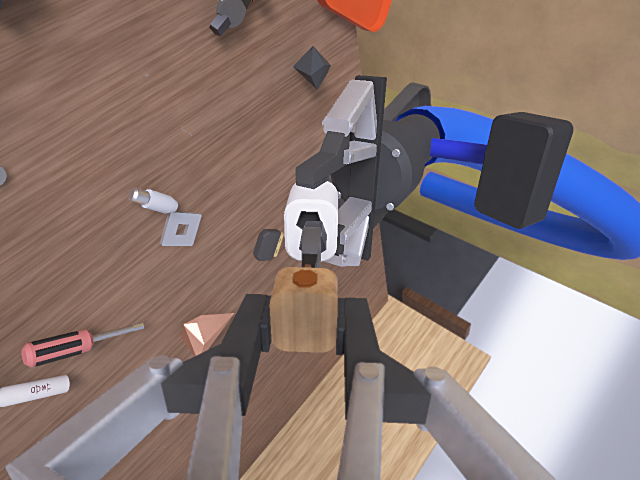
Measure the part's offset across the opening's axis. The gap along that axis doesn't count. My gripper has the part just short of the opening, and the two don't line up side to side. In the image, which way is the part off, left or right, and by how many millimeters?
Right, 2.6 mm
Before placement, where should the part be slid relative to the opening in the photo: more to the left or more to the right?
It should be slid more to the left.
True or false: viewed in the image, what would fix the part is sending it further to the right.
False
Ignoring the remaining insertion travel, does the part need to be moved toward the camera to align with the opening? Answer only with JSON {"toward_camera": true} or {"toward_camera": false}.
{"toward_camera": false}
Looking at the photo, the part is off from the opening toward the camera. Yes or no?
Yes
